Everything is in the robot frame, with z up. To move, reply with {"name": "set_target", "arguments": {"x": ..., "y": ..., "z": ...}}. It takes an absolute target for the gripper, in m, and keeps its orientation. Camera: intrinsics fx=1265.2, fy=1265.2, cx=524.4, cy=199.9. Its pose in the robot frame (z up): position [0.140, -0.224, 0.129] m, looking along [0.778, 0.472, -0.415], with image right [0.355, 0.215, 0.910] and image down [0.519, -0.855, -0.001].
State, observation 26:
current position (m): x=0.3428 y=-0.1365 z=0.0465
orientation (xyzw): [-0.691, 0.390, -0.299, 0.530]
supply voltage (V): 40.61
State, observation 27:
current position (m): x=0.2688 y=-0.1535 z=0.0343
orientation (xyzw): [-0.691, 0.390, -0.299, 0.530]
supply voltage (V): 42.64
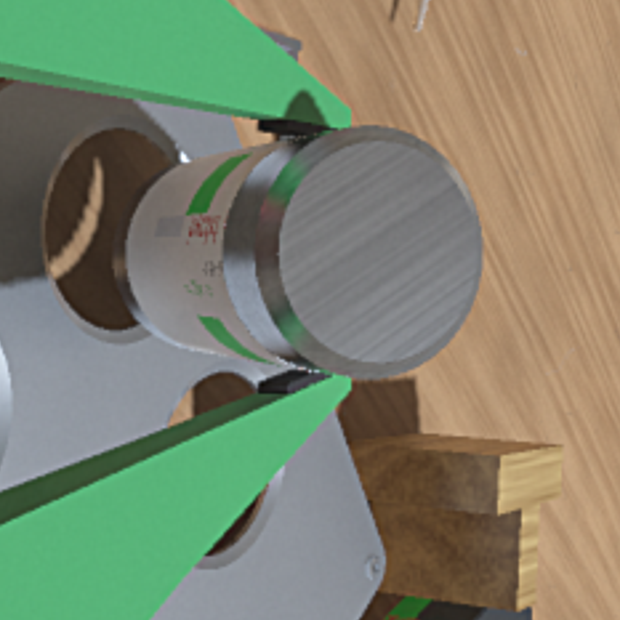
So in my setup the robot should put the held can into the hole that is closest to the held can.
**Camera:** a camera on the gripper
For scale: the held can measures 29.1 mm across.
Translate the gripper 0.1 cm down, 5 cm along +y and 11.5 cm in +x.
{"name": "set_target", "arguments": {"x": 0.3838, "y": -0.1035, "z": 0.0333}}

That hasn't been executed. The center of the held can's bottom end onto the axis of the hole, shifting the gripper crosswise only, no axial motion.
{"name": "set_target", "arguments": {"x": 0.2622, "y": -0.1531, "z": 0.0343}}

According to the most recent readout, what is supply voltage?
42.64 V

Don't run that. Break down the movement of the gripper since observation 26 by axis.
x=-0.0740 y=-0.0170 z=-0.0122
